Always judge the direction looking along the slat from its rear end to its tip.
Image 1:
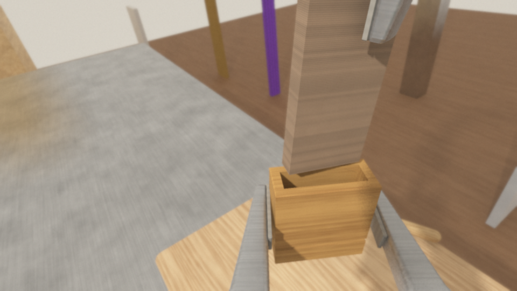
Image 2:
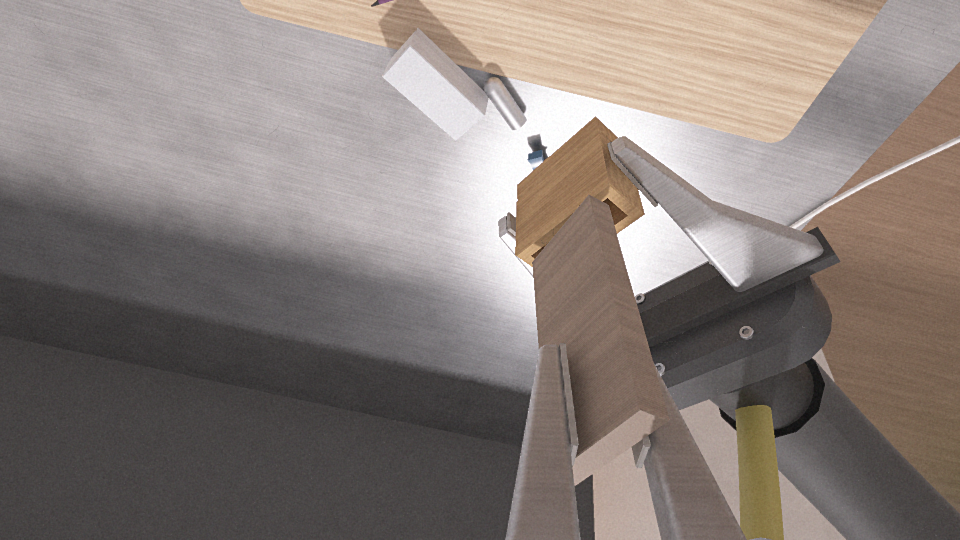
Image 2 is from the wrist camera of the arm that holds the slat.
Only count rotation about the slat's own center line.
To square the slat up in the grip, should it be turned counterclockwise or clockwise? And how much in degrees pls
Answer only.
Counterclockwise, 30.0 degrees
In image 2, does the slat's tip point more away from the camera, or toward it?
Away
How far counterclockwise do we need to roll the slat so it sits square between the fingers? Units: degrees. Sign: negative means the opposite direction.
30.0
